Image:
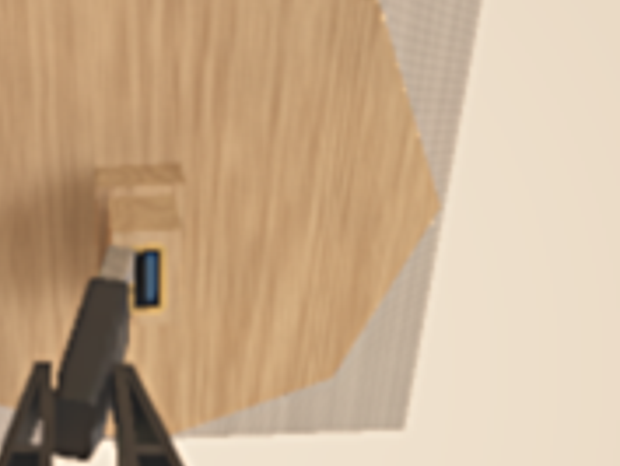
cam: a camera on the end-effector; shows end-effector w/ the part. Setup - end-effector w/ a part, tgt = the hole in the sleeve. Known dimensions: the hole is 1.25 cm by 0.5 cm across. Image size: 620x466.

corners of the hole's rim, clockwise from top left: (132, 249), (161, 248), (160, 308), (132, 309)
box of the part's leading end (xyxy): [105, 244, 134, 305]
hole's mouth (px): (146, 279)

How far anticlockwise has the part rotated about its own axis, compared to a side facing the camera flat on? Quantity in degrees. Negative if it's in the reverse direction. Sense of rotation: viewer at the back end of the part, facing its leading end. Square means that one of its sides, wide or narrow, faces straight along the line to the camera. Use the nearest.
11.2
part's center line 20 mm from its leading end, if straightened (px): (126, 341)
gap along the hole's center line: 3.1 mm

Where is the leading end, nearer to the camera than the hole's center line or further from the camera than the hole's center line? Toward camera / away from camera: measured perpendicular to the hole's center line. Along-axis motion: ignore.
nearer

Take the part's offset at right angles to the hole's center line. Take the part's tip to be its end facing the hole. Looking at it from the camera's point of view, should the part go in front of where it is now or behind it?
behind
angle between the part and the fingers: 12.3°
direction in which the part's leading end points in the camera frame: [0.21, -0.59, 0.78]
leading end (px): (120, 275)
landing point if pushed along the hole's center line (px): (119, 266)
